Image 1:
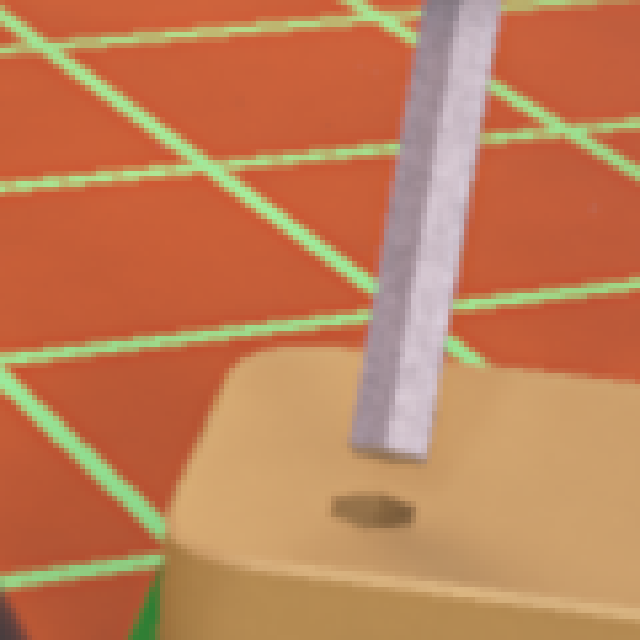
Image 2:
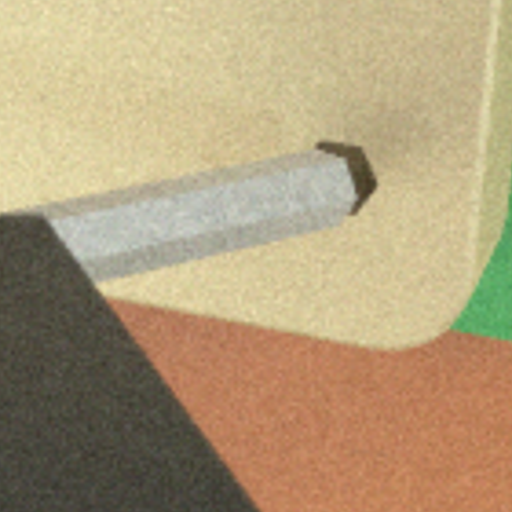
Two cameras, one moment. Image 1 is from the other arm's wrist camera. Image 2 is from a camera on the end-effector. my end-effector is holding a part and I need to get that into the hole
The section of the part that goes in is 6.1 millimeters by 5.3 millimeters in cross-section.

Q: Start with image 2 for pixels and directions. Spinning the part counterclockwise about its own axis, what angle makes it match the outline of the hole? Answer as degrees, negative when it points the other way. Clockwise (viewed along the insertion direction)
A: -1

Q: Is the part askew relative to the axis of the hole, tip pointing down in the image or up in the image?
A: Down

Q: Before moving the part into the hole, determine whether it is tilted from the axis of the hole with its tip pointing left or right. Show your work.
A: Tip at x=330, y=186
20 mm back along its center line: x=133, y=230
If it were straight, that would be at x=259, y=279
The difference has a component of 139.7 px left
At about 14.0 px/mm, that's 139.7 / 14.0 = 10.0 mm
Its tail end leans asin(10.0 / 20) = 30° that way, so its tip points right
Final answer: Right
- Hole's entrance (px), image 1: x=372, y=510
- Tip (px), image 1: x=387, y=457
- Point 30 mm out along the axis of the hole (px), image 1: x=404, y=103
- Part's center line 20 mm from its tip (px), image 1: x=433, y=178
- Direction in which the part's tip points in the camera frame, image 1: [-0.18, 0.96, -0.19]
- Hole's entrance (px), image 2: x=337, y=177
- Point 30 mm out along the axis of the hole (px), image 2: x=228, y=319
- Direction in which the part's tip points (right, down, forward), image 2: [0.80, -0.11, 0.59]
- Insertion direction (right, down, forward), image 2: [0.40, -0.25, 0.88]
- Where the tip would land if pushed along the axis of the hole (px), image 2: x=343, y=169
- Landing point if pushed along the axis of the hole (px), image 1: x=382, y=514
